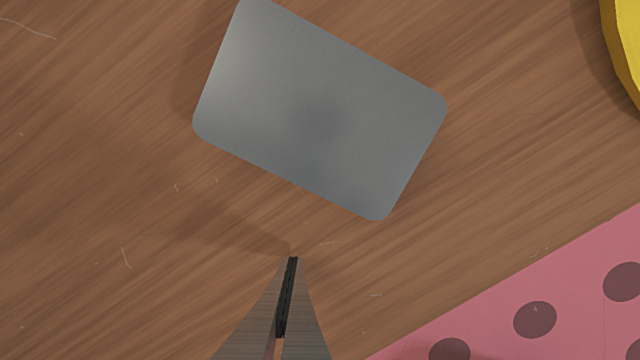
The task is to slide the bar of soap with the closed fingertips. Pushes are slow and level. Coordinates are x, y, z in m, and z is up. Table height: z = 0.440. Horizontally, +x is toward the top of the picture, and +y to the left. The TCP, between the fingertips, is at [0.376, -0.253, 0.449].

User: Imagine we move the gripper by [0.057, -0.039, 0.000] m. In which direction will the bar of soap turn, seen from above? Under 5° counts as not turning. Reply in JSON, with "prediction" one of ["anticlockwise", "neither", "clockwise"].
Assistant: {"prediction": "anticlockwise"}

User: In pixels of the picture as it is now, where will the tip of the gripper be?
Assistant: [380, 143]

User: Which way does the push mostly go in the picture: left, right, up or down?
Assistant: up

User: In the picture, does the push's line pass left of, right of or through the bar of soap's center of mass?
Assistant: Right of it

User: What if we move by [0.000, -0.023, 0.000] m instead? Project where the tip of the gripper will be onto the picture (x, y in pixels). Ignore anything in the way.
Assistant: [340, 262]

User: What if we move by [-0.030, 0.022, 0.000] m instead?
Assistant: [251, 318]

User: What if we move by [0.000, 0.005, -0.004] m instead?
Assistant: [284, 258]

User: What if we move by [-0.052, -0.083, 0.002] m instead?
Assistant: [457, 357]

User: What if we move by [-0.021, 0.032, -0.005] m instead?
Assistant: [231, 296]
